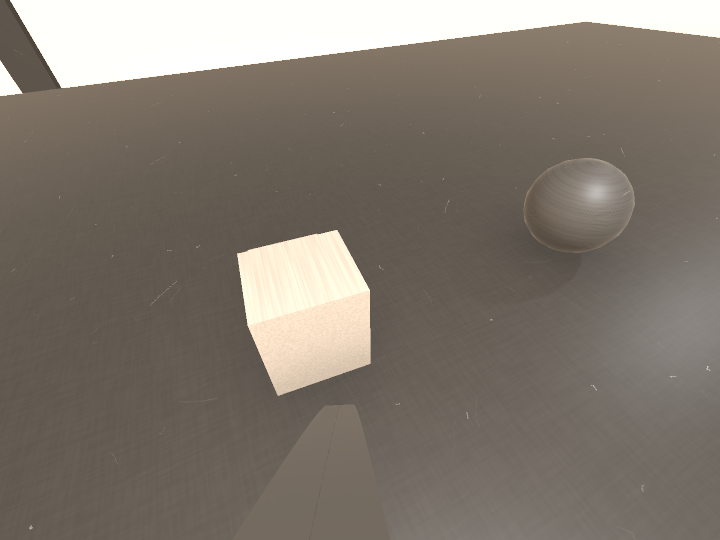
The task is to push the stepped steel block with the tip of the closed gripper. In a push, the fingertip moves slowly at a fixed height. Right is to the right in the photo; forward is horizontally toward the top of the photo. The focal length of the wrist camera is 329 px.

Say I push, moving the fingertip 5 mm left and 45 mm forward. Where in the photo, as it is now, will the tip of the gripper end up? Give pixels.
(334, 326)

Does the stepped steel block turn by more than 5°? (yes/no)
yes

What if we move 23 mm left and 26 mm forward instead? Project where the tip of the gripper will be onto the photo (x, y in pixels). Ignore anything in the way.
(294, 359)

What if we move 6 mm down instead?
(341, 421)

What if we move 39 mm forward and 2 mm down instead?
(344, 339)

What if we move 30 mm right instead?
(412, 414)

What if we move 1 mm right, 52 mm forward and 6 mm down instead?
(346, 321)

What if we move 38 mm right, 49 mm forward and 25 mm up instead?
(424, 285)

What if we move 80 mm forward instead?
(346, 277)
